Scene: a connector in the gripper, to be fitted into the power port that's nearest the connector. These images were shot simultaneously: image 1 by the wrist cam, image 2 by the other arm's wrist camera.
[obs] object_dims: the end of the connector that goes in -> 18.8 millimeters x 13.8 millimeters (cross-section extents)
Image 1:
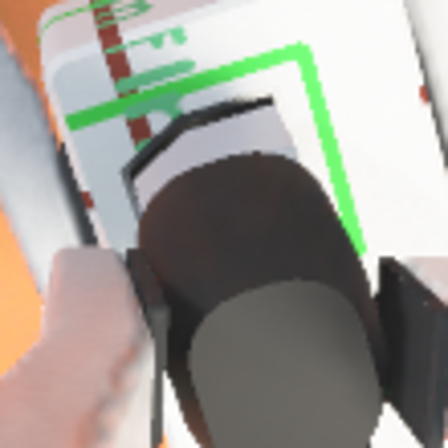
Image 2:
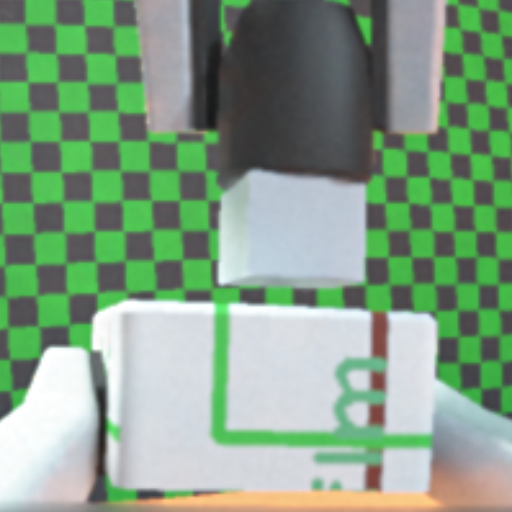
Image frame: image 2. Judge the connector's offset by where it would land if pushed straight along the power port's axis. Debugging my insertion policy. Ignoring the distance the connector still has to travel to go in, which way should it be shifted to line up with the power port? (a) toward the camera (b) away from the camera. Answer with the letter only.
b
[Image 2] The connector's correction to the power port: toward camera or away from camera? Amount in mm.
Away from camera, 0.6 mm.
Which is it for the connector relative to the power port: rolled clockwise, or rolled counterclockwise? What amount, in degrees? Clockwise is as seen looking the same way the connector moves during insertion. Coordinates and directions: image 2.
0.0°
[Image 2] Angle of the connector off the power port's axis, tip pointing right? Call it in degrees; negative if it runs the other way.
+0.1
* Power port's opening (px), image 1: (225, 213)
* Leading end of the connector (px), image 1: (228, 220)
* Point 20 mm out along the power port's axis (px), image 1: (258, 303)
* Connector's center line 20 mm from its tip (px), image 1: (262, 315)
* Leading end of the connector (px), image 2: (290, 282)
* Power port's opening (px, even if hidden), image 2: (288, 312)
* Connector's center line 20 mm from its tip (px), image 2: (293, 114)
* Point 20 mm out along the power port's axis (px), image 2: (291, 143)
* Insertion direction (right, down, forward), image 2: [-0.03, 0.99, 0.10]
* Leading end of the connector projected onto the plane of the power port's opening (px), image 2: (289, 312)
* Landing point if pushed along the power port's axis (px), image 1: (223, 207)
